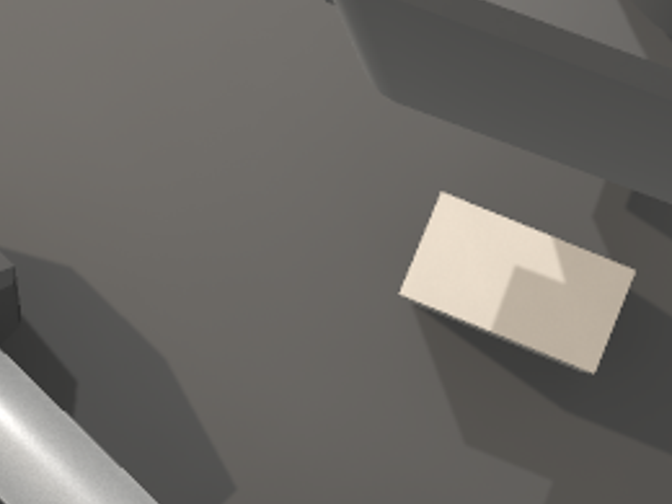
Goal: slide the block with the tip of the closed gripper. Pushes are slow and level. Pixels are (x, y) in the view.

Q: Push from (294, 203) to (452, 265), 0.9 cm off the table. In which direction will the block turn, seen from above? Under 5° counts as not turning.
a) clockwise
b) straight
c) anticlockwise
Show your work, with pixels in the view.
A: In the view, it goes mostly right.
The center of mass is at (516, 287).
The push's line passes through the center of mass.
Pushing right, through the center of mass, slides it with almost no turn.
Answer: b
